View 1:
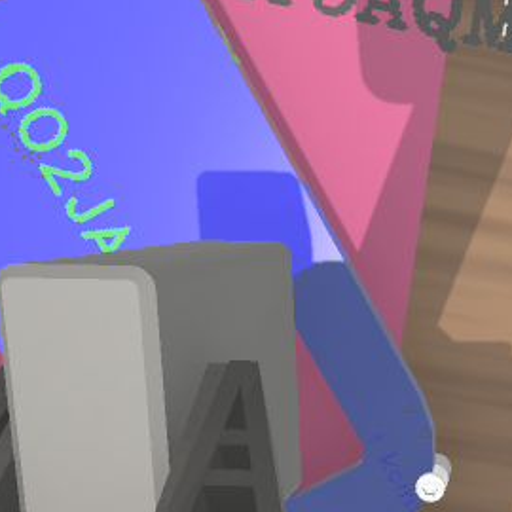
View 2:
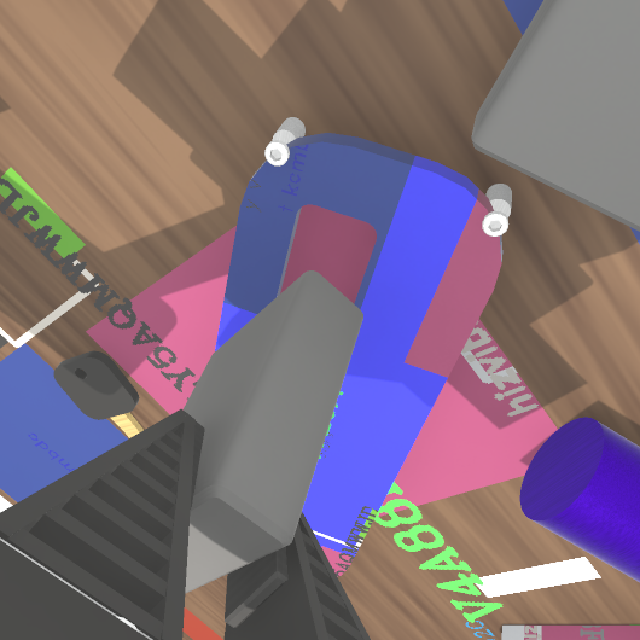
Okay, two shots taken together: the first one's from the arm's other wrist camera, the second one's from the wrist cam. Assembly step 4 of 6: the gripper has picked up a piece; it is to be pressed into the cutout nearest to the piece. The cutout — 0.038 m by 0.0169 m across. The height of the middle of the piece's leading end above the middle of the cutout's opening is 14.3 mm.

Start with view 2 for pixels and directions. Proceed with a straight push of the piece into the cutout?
No. Turn the piece 28 deg anticlockwise, as seen from its back end. Shift the piece 3 mm to the right and 4 mm toward the viewer. Then push it straight in.
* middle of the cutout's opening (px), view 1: [264, 379]
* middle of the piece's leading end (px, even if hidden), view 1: [246, 368]
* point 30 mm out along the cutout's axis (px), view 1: [210, 422]
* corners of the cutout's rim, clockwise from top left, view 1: [152, 296], [247, 244], [371, 459], [280, 505]
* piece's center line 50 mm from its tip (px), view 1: [107, 446]
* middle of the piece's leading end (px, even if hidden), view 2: [284, 335]
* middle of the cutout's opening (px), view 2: [317, 289]
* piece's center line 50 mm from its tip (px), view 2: [199, 528]
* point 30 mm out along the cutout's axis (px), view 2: [280, 376]
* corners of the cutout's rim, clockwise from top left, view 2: [300, 200], [380, 226], [332, 364], [265, 341]
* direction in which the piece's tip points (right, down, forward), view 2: [0.28, -0.68, 0.68]
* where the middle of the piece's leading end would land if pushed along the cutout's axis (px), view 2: [301, 297]
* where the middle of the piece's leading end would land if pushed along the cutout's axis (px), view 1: [269, 351]
